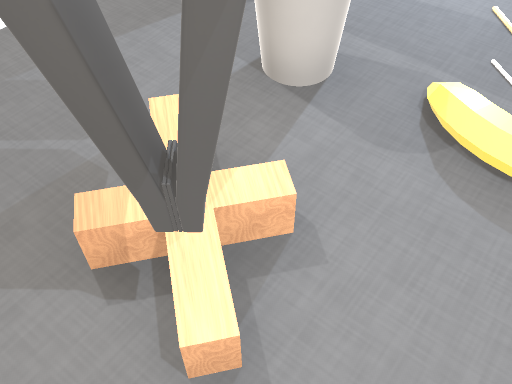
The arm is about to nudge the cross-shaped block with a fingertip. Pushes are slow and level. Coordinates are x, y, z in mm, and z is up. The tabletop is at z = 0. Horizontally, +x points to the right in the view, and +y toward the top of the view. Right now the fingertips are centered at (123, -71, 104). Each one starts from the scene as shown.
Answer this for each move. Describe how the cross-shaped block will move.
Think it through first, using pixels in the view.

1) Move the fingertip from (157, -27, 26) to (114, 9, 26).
Center of mass: (188, 213)
Path: (278, 239) to (196, 184)
Looking along the push, its line passes 12 mm right of the center of mass.
Pushing on the right turns it counterclockwise.
Answer: It slides, and turns counterclockwise by about 15° (seen from above).

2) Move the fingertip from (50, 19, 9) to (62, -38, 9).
Center of mass: (188, 213)
Path: (86, 191) to (86, 279)
Looking along the push, its line passes 54 mm right of the center of mass.
Pushing on the right turns it counterclockwise.
Answer: It slides, and turns counterclockwise by about 35° (seen from above).

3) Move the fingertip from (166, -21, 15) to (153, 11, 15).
Center of mass: (188, 213)
Path: (295, 243) to (268, 194)
Looking along the push, its line passes 45 mm right of the center of mass.
Pushing on the right turns it counterclockwise.
Answer: It slides, and turns counterclockwise by about 20° (seen from above).

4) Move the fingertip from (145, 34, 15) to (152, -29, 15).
Center of mass: (188, 213)
Path: (255, 164) to (269, 257)
Looking along the push, its line passes 39 mm left of the center of mass.
Pushing on the left turns it clockwise.
Answer: It slides, and turns clockwise by about 40° (seen from above).

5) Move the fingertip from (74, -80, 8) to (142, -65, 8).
Center of mass: (188, 213)
Path: (93, 362) to (247, 330)
Looking along the push, its line passes 67 mm right of the center of mass.
Pushing on the right turns it counterclockwise.
Answer: It slides, and turns counterclockwise by about 25° (seen from above).
